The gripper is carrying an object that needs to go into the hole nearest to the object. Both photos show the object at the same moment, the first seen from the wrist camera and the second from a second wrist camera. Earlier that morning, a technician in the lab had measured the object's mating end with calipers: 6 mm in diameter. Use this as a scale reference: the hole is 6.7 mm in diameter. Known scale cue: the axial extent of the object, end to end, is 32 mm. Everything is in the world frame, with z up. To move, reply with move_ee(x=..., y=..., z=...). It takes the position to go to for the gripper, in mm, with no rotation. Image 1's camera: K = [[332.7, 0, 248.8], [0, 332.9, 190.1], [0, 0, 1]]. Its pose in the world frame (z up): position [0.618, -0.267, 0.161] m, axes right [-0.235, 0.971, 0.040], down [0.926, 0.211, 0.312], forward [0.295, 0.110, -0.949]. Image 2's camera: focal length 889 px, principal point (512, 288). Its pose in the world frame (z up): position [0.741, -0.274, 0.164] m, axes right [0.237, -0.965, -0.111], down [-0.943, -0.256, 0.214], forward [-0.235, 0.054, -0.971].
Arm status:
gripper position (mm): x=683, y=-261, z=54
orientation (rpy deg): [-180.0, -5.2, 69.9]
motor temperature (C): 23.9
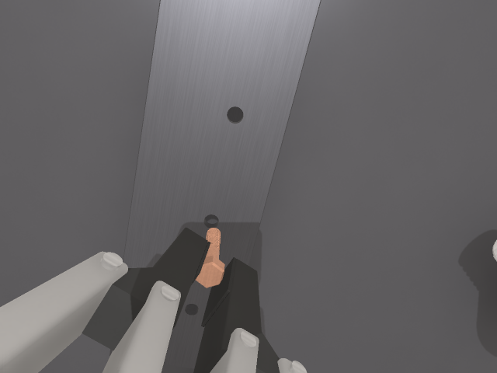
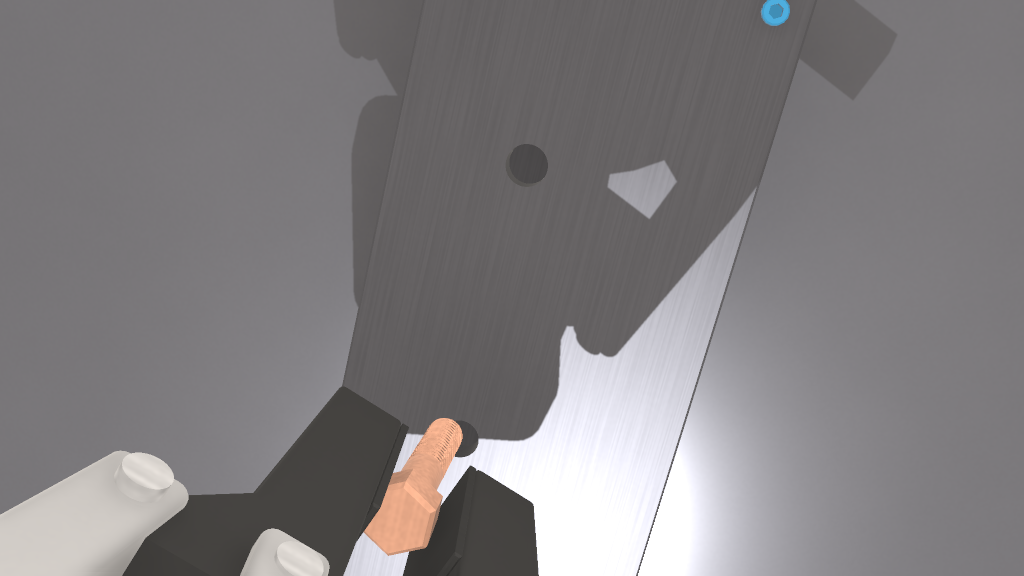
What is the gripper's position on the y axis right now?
-261
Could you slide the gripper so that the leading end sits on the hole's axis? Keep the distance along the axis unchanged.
move_ee(x=680, y=-263, z=54)
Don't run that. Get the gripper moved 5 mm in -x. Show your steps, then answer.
Now at x=683, y=-261, z=54
Move by x=-5, y=0, z=0
x: 683 - 5 = 678
y: -261 + 0 = -261
z: 54 + 0 = 54
Answer: move_ee(x=678, y=-261, z=54)
